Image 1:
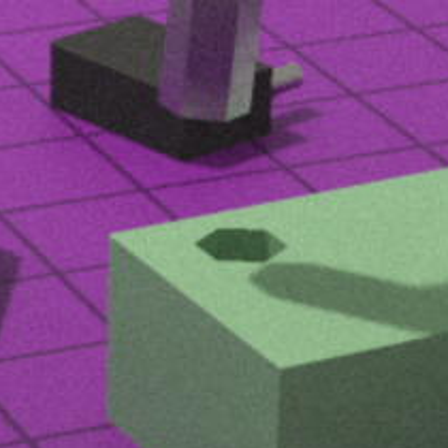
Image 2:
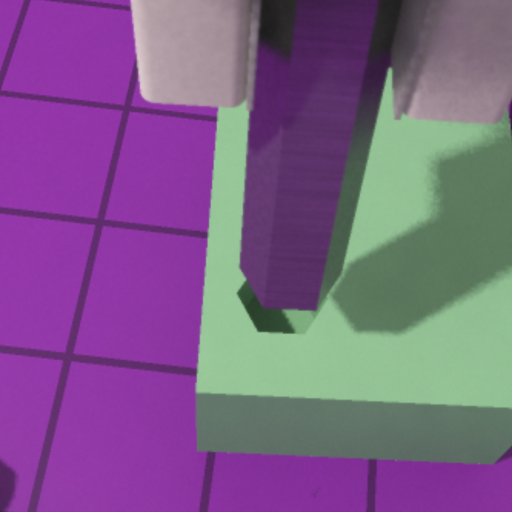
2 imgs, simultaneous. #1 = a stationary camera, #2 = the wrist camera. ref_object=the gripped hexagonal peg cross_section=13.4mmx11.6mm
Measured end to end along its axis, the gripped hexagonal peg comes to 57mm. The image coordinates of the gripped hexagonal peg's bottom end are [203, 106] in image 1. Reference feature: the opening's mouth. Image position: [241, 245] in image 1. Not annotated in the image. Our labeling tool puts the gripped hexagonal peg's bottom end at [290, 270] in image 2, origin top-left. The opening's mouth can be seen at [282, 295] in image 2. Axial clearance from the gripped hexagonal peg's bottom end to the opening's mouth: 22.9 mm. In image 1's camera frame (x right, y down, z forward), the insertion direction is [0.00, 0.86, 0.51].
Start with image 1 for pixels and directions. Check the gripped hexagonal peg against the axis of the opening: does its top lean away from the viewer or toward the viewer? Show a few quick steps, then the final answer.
Tip at [203, 106]
10 mm back along its center line: [211, 40]
If it were straight, that would be at [205, 41]
The difference has a component of 1.3 px away from the viewer
At about 2.42 px/mm, that's 1.3 / 2.42 = 0.5 mm
Its top leans asin(0.5 / 10) = 3° that way, so its tip points toward the viewer
Answer: away
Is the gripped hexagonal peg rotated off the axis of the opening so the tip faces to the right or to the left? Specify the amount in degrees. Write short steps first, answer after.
Tip at [203, 106]
10 mm back along its center line: [211, 40]
If it were straight, that would be at [205, 41]
The difference has a component of 5.8 px to the right
At about 6.95 px/mm, that's 5.8 / 6.95 = 0.8 mm
Its top leans asin(0.8 / 10) = 5° that way, so its tip points to the left
Answer: left, 5 degrees
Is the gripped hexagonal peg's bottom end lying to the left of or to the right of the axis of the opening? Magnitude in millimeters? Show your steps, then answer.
Tip at [203, 106], opening at [241, 245]
Gap along the axis ≈ 22.9 mm
Pushed straight in, it lands at [199, 252]
Its miss has a component of 41.3 px to the left
Scale that way ≈ 6.71 px/mm
Offset = 41.3 / 6.71 = 6.2 mm
Answer: left, 6.2 mm
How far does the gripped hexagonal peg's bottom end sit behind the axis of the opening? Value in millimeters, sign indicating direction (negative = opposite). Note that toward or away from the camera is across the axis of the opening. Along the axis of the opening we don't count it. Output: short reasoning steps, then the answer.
Image 1: tip at [203, 106], opening at [241, 245]
Image 2: tip at [290, 270], opening at [282, 295]
Let g be the gap along the axis, d the offset away from image 1's camera, and s the offset to the right in image 1
s ≈ -6.2 mm
In image 1 it looks 19.8 mm out along the axis: 0.92 g + 0.4 d = 19.8
In image 2 it looks 0.5 mm across the axis (right is positive): -0.93 d + 0.38 s = 0.5
Solving: g = 22.9 mm, d = -3.1 mm
Answer: -3.1
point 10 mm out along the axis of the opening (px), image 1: [243, 182]
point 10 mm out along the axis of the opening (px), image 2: [287, 267]
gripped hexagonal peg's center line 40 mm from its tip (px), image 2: [322, 51]
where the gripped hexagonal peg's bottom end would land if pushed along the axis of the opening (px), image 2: [278, 337]
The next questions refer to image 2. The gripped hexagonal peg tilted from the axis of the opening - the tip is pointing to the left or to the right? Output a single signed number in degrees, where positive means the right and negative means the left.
1
